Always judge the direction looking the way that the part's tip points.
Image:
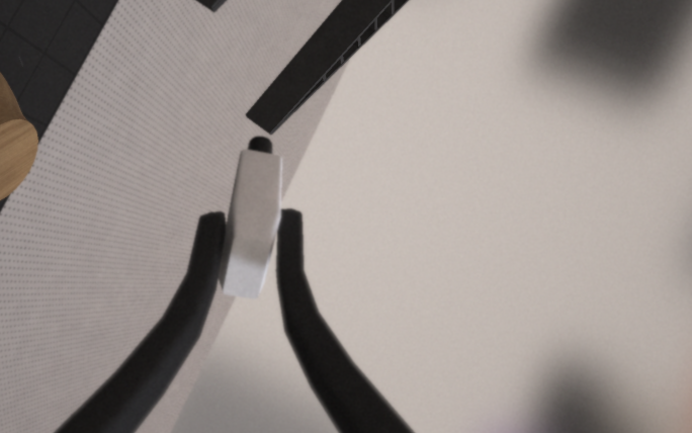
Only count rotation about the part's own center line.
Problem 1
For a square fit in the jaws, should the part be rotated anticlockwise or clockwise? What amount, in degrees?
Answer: Anticlockwise, 15 degrees
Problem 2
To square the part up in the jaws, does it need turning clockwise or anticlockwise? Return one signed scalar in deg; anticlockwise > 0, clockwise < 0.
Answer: 15
